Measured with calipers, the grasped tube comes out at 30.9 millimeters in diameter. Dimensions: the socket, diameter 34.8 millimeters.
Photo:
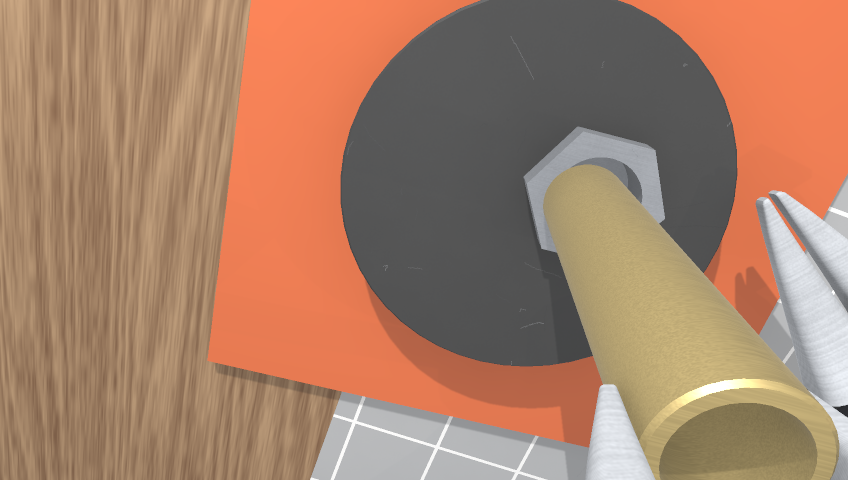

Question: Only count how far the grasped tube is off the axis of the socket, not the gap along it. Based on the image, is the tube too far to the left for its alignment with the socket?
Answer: Yes

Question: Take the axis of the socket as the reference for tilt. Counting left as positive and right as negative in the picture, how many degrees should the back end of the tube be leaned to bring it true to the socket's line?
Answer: -3°
